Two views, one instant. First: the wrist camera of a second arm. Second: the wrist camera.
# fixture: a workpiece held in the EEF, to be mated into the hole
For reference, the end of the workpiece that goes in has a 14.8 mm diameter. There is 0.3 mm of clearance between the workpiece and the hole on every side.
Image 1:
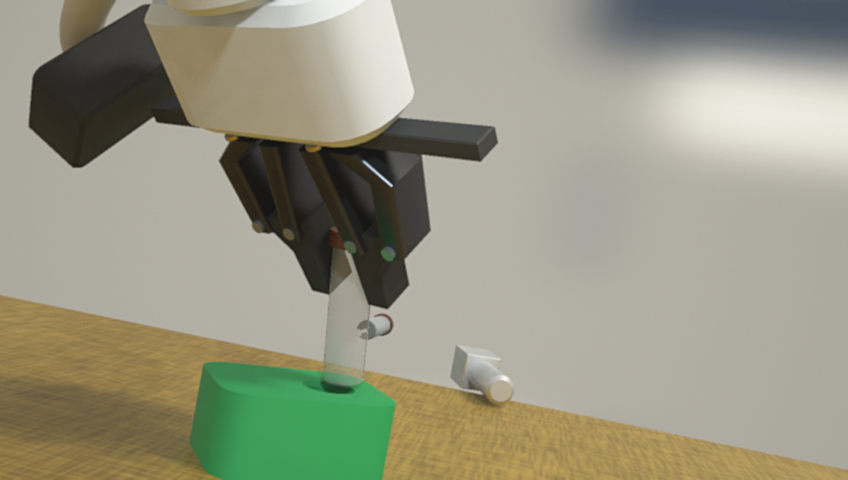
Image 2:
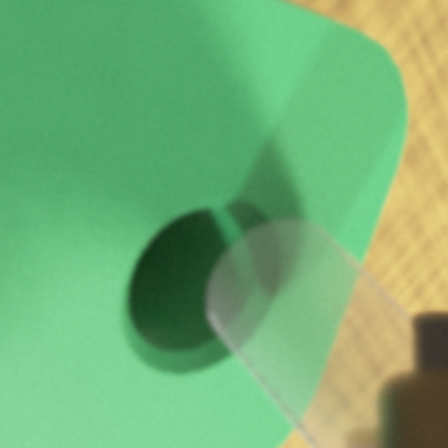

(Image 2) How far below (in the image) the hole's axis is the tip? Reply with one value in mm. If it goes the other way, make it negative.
-4.4
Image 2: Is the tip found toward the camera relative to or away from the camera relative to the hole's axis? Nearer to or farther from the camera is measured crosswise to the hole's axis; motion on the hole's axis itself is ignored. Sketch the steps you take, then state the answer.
Image 2: tip at (270, 280), hole at (205, 289)
Image 1: tip at (342, 380), hole at (328, 387)
Let g be the gap along the axis, d the offset away from image 2's camera, and s the offset downward in image 2
s ≈ -4.4 mm
In image 2 it looks 4.8 mm out along the axis: 0.7 g + 0.72 d + 0.02 s = 4.8
In image 1 it looks 3.1 mm out along the axis: 0.98 g - 0.2 s = 3.1
Solving: g = 2.3 mm, d = 4.6 mm
=> away
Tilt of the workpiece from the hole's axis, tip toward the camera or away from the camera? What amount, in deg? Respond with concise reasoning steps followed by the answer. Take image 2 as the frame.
If it were straight, the workpiece would be seen about 46° from end-on
It's seen about 42° from end-on
Its back end leans 46 - 42 = 4° toward the camera, so its tip points away from the camera
=> away, 4 deg
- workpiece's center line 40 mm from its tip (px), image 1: (352, 272)
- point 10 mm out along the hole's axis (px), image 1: (333, 359)
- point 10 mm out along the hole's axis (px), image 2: (267, 332)
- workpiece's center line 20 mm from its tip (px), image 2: (372, 393)
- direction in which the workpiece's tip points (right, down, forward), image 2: [-0.54, -0.59, 0.60]
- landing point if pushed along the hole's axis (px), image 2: (256, 271)
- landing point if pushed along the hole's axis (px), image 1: (341, 386)
